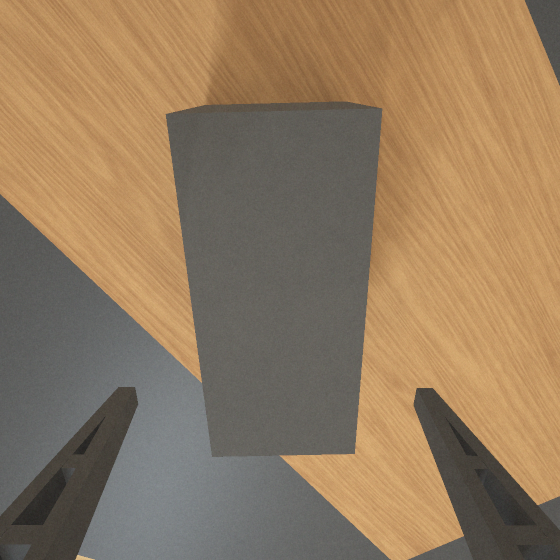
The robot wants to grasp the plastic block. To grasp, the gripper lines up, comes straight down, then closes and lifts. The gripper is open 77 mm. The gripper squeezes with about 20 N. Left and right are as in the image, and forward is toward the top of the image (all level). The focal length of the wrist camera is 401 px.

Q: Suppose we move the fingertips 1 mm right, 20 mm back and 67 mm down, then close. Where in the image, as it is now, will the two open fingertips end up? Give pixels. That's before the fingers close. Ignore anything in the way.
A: (193, 326) and (364, 327)

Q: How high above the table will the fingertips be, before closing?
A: 47 mm

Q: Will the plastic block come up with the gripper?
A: Yes.

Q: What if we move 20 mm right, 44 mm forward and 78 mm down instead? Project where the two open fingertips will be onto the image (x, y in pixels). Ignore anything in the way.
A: (231, 176) and (420, 178)

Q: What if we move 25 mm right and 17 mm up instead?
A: (220, 443) and (540, 444)
